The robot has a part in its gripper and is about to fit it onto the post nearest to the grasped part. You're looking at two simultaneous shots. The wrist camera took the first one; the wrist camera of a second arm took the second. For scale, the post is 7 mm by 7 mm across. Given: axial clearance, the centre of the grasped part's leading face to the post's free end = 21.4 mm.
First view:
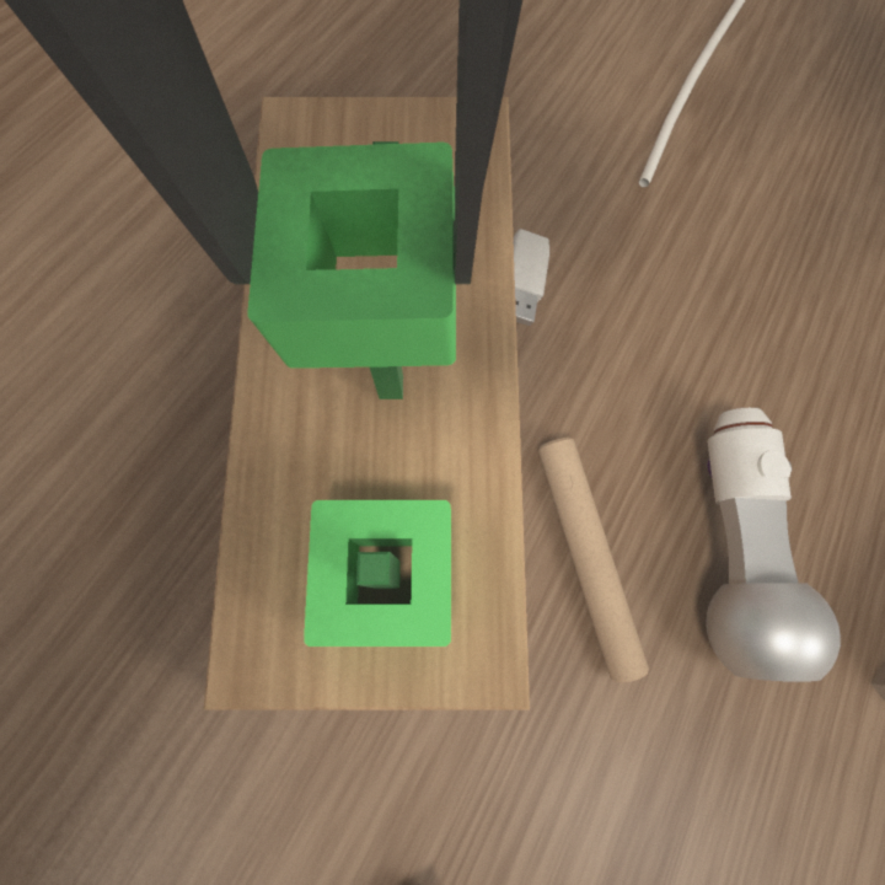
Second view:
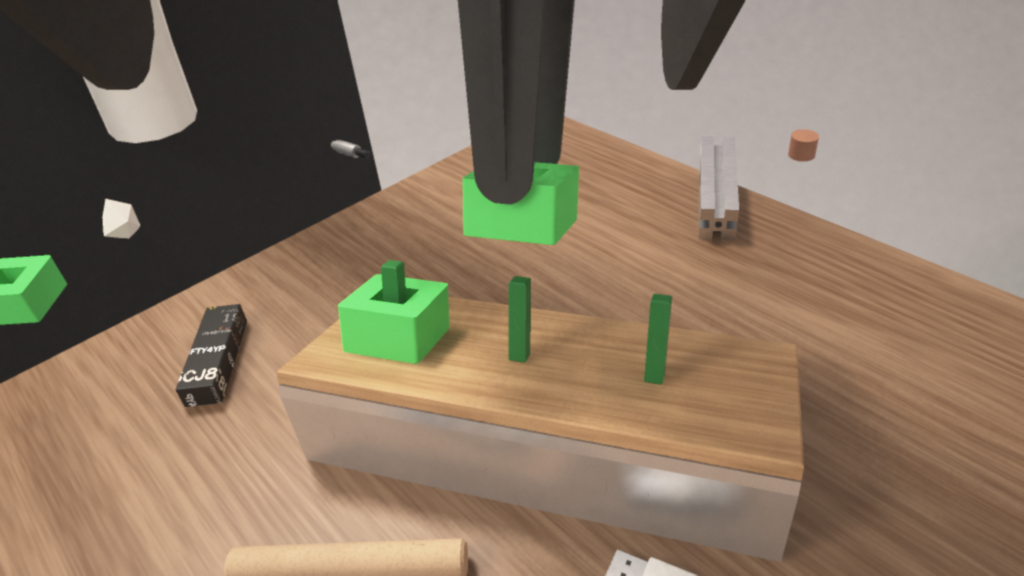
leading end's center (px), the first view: (372, 289)
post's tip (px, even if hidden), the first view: (379, 338)
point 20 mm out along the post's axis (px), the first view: (369, 297)
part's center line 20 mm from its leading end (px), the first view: (353, 231)
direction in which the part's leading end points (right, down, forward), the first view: [0.05, 0.25, 0.97]
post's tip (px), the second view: (519, 279)
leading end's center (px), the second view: (522, 227)
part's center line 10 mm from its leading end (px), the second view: (522, 200)
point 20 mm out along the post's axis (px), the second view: (520, 230)
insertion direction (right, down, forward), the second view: [0.00, 0.91, 0.41]
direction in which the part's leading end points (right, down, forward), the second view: [-0.01, 0.93, 0.37]
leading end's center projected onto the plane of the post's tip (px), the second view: (521, 280)
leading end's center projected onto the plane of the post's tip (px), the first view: (382, 334)
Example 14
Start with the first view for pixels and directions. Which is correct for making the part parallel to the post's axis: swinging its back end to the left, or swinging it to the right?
right
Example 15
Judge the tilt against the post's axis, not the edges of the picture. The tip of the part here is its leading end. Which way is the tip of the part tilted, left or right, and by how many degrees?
Right, 3 degrees
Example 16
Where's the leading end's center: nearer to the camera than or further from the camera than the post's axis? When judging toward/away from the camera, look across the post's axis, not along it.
further
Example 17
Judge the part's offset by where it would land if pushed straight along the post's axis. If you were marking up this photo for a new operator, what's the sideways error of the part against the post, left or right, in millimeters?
Right, 0.9 mm
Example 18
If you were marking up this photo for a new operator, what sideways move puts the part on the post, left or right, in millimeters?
Left, 0.9 mm
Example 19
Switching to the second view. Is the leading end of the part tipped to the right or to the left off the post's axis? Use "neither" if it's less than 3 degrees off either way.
neither
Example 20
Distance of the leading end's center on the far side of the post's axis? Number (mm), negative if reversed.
-1.0
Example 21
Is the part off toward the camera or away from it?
toward
